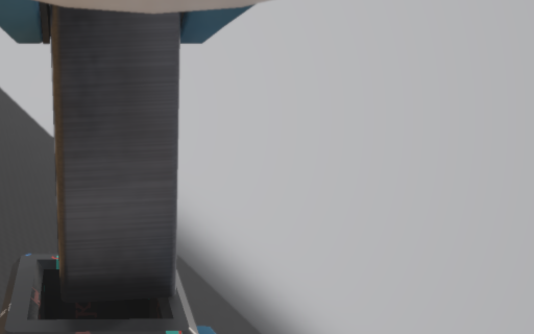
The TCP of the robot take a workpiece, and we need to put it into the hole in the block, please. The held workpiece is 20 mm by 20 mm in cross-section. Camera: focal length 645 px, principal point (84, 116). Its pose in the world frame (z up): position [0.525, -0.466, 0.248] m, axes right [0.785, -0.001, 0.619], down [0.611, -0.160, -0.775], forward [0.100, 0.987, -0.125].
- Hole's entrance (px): (98, 286)
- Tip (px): (113, 271)
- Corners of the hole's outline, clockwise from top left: (43, 262), (150, 261), (163, 314), (36, 315)
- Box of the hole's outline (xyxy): [36, 261, 163, 315]
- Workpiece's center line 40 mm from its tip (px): (110, 58)
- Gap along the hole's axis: 1 mm
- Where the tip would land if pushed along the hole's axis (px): (113, 276)
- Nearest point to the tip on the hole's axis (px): (98, 280)
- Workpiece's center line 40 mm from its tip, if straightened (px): (114, 56)

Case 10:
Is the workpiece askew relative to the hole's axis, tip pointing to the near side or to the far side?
Far side

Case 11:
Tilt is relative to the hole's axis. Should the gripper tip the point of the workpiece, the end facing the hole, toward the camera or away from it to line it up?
Toward the camera

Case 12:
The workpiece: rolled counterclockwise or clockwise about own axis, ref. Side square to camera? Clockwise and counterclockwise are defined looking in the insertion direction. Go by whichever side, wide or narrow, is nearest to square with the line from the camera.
Counterclockwise

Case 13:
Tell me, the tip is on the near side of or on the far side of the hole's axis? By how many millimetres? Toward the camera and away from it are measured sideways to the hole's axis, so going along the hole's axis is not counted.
Far side, 4 mm

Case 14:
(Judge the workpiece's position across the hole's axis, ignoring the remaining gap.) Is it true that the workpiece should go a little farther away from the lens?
No

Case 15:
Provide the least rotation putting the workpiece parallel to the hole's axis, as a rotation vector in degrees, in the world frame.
[-3, 1, -3]

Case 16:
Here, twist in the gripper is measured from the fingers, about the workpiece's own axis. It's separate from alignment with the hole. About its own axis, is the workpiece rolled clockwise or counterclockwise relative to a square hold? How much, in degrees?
Counterclockwise, 4°

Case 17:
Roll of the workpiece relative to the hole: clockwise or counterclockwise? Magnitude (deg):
Counterclockwise, 4°

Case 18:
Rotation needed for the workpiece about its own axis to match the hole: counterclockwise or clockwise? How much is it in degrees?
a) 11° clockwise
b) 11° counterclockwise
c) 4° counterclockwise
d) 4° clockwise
d

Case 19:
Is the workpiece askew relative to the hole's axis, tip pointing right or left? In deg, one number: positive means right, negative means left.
1

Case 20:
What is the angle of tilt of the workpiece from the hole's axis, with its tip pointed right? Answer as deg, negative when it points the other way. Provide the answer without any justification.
1

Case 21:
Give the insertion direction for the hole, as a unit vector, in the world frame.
[0.62, 0.03, -0.78]
